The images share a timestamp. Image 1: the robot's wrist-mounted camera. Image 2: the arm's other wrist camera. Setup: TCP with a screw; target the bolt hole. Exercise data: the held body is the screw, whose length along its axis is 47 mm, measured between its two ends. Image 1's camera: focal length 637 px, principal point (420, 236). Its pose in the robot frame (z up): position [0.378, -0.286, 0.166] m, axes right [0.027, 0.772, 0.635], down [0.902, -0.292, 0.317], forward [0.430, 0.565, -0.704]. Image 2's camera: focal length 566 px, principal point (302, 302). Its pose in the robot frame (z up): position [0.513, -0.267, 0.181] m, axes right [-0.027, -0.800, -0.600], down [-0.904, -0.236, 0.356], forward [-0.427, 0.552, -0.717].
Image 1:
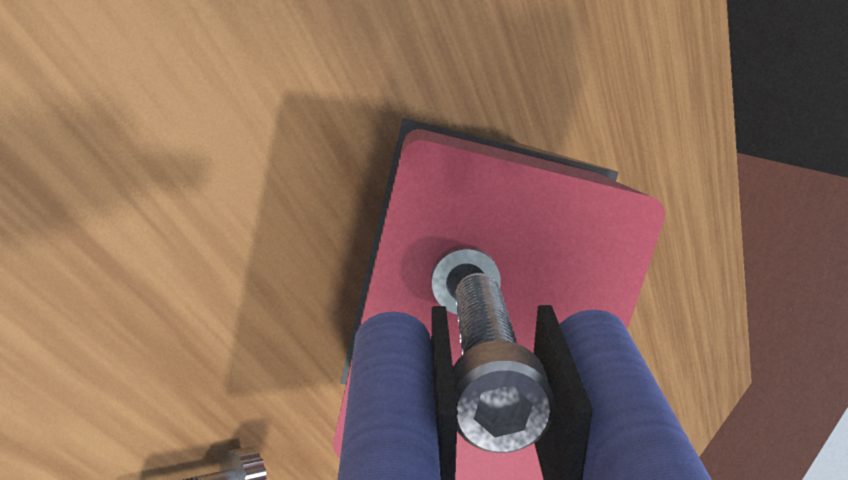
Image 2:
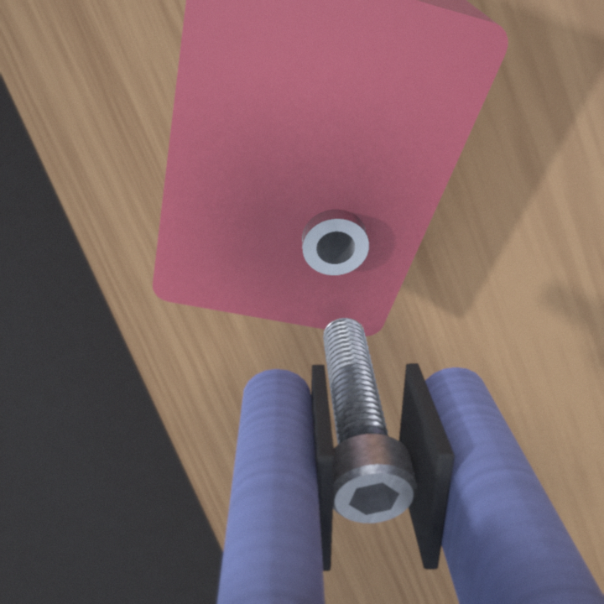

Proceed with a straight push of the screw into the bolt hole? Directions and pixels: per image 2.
Not yet. Tilt the screw's tail end 4° away from the camera, pivoting on its leading end. Move the screw 1.0 mm right and 6.1 mm toward the camera. Then guide it straight in.
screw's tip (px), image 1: (477, 293)
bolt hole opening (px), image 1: (466, 282)
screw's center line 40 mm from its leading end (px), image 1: (498, 388)
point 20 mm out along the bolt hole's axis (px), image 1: (473, 308)
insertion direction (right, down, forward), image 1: [-0.01, -0.22, 0.98]
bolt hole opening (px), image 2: (335, 248)
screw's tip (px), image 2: (343, 333)
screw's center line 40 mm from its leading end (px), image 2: (368, 467)
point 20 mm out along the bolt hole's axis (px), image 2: (342, 292)
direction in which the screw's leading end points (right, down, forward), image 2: [-0.05, -0.56, 0.83]
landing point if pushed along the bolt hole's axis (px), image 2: (334, 266)
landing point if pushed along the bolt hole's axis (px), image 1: (466, 260)
